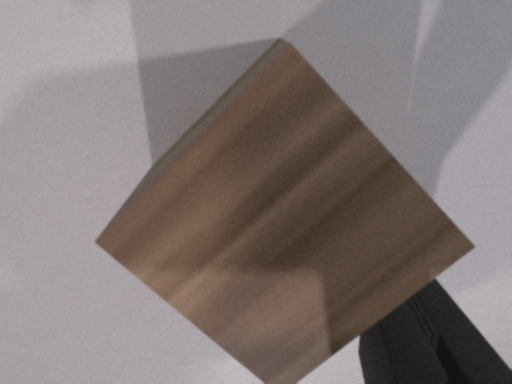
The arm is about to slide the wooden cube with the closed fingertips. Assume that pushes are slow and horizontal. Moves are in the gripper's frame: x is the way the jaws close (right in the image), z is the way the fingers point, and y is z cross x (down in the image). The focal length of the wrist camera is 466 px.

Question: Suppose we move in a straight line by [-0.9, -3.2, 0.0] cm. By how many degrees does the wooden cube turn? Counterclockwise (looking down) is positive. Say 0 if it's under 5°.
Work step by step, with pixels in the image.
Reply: The push goes from [394, 315] to [364, 179].
In the image, it goes mostly up.
The center of mass is at [279, 197]. Projected to the push's height, it's at [277, 186].
The push's line passes right of the center of mass.
Pushing up, right of the center of mass, turns it counterclockwise.
Answer: 38
